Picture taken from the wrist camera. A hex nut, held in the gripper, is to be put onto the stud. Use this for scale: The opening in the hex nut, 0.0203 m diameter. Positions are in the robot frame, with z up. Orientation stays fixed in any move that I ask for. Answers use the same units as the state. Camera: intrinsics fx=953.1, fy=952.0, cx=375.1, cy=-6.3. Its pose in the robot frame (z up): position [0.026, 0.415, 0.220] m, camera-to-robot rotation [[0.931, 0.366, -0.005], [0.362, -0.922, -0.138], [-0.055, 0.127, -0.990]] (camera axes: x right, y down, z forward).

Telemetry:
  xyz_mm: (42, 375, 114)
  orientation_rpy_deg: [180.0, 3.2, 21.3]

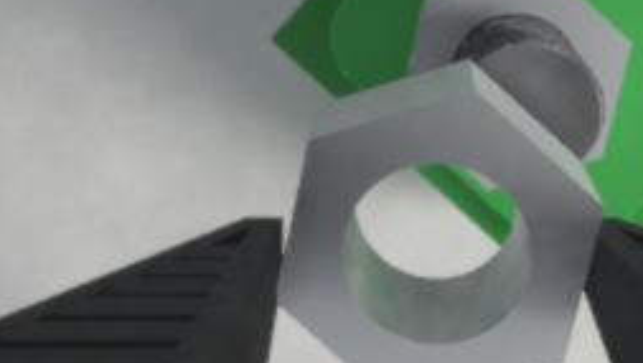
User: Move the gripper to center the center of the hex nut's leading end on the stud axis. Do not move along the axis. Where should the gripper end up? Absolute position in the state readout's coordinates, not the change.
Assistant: (50, 388, 114)
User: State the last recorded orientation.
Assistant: [180.0, 3.2, 21.3]
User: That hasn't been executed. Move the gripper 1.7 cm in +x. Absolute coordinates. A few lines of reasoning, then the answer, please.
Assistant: Now at (42, 375, 114)
Move by (17, 0, 0)
x: 42 + 17 = 59
y: 375 + 0 = 375
z: 114 + 0 = 114
Final answer: (59, 375, 114)
